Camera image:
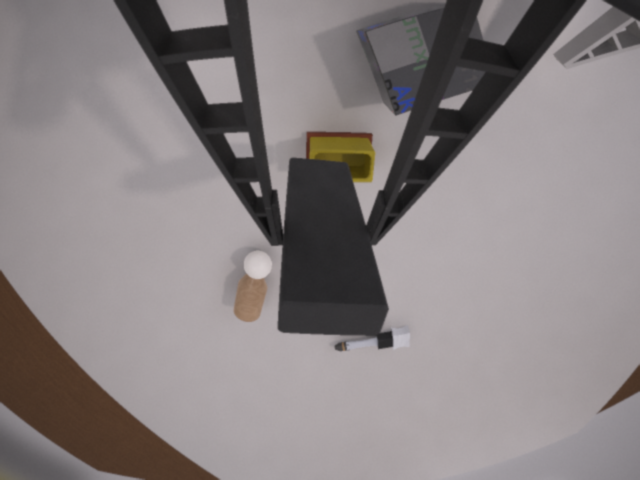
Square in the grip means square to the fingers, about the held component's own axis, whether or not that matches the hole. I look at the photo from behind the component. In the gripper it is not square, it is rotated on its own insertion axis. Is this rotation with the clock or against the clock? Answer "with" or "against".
with
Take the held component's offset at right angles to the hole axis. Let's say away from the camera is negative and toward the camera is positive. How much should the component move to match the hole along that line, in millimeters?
-10.5 mm
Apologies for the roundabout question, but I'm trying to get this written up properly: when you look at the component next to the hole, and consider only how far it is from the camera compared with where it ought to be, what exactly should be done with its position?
Move it farther from the camera
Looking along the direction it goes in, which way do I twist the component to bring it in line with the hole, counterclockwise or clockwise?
Twist it 6° counterclockwise.
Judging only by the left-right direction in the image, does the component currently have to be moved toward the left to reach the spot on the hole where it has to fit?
No
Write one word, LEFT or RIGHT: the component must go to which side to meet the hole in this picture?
RIGHT
